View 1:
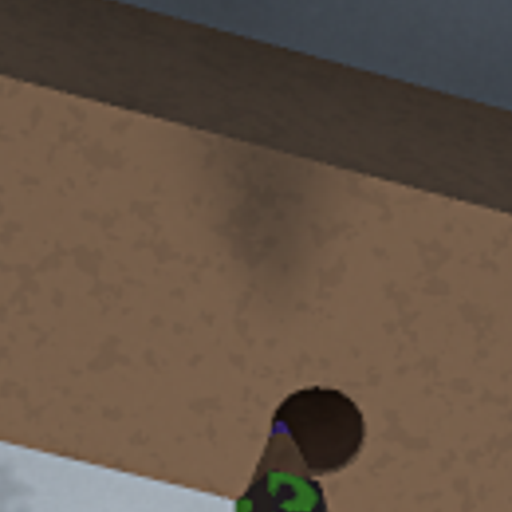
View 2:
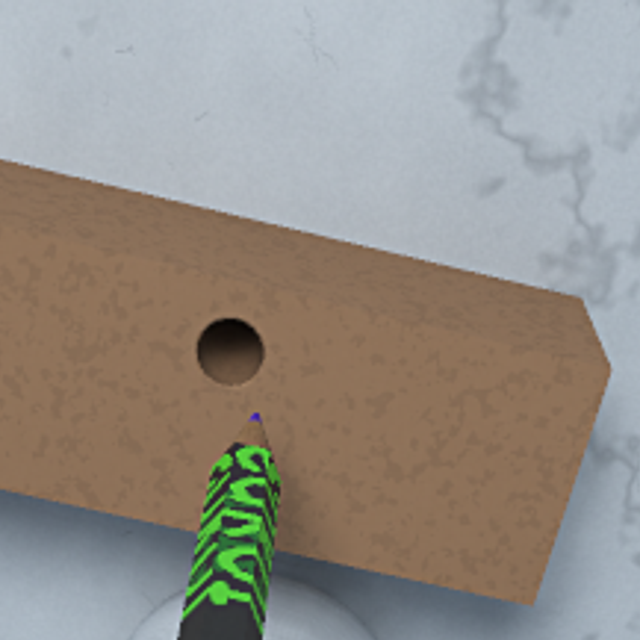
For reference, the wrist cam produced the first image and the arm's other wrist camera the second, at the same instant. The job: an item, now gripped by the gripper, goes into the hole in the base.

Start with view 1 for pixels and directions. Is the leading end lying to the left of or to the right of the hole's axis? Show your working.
Leading end at x=279, y=425, hole at x=317, y=430
Gap along the axis ≈ 11.3 mm
Pushed straight in, it lands at x=280, y=380
Its miss has a component of 36.6 px left
Scale that way ≈ 9.15 px/mm
Offset = 36.6 / 9.15 = 4.0 mm
So: left
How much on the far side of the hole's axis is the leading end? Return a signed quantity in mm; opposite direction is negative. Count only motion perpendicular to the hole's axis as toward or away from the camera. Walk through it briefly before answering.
View 1: leading end at x=279, y=425, hole at x=317, y=430
View 2: leading end at x=256, y=415, hole at x=230, y=353
Let g be the gap along the axis, d the offset away from view 1's camera, and s the offset to the right in view 1
s ≈ -4.0 mm
In view 1 it looks -0.7 mm out along the axis: 0.43 g + 0.9 d + 0.02 s = -0.7
In view 2 it looks 7.8 mm out along the axis: 0.29 g - 0.91 d + 0.29 s = 7.8
Solving: g = 11.5 mm, d = -6.2 mm
So: -6.2
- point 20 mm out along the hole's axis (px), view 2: x=221, y=395
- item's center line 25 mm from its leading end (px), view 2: x=245, y=483
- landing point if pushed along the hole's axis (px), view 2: x=259, y=391
